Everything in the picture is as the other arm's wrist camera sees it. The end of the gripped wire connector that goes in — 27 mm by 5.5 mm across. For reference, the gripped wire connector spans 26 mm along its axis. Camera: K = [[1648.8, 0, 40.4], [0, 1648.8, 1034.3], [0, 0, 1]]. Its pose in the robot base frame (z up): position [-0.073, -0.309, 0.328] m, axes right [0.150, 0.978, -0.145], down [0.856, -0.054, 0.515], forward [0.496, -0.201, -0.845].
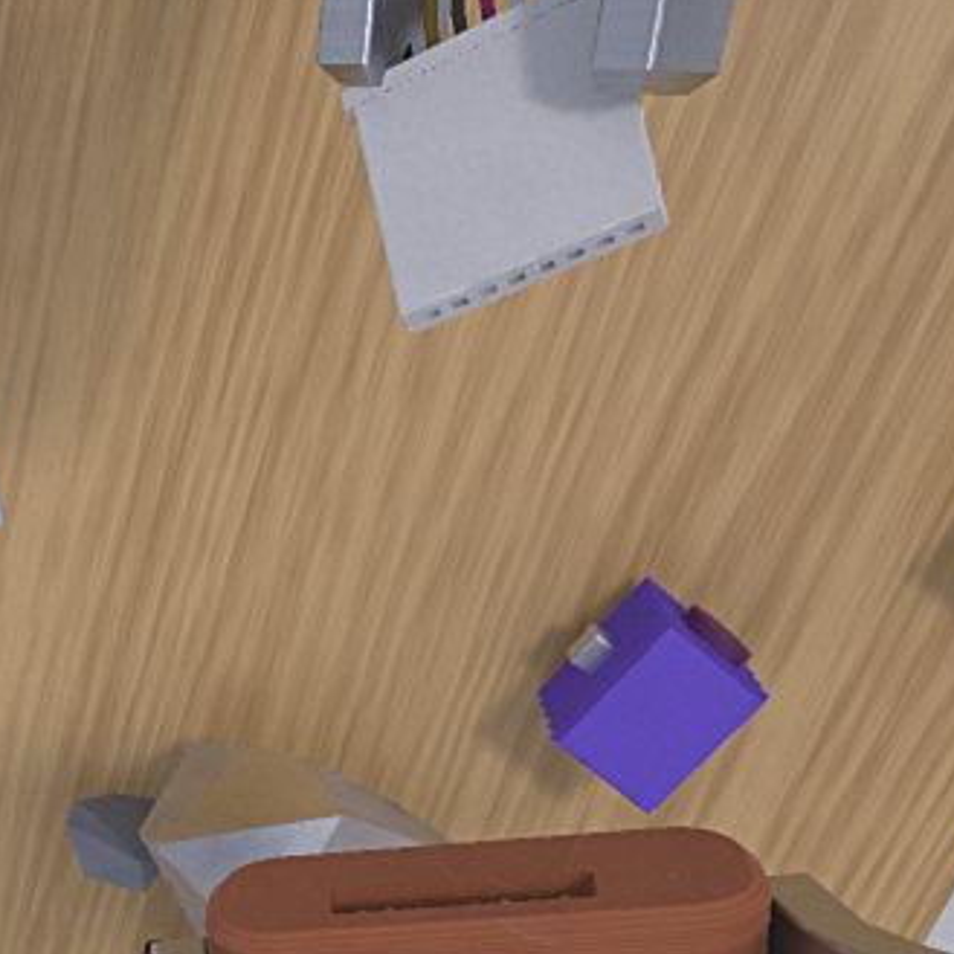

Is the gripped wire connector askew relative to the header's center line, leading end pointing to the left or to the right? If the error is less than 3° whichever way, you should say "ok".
Right

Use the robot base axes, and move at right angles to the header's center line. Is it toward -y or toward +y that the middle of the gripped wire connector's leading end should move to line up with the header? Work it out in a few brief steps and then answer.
Move to the right ≈ -7.8 mm, along [0.00, 1.00, 0.08]
Move further from the camera ≈ -31.7 mm, along [-0.02, 0.08, -1.00]
y: -7.8 × 1.0 + -31.7 × 0.08 = -10.3 mm
Answer: -y

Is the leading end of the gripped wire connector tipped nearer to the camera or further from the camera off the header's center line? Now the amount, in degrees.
Nearer, 34°

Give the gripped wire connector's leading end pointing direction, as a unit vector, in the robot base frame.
[0.82, 0.15, 0.55]

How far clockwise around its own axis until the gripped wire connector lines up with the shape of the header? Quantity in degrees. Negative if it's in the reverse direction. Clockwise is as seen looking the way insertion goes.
-14

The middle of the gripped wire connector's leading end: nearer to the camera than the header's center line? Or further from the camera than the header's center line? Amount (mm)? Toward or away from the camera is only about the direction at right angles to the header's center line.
Further, 31.7 mm

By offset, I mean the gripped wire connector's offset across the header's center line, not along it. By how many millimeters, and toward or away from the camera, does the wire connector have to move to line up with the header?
31.7 mm toward the camera.

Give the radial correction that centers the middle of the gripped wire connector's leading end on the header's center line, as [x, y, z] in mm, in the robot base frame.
[0.7, -10.3, 30.9]

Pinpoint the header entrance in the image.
[461, 892]

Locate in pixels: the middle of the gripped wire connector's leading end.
[531, 273]

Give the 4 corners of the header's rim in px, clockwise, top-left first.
[331, 889], [591, 871], [599, 896], [332, 914]

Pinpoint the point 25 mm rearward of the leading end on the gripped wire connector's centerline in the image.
[479, 50]

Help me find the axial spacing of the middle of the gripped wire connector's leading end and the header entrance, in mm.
55.3 mm

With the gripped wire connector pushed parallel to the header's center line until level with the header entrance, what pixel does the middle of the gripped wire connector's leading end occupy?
[531, 768]

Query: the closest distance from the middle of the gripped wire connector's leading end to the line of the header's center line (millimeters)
32.6 mm
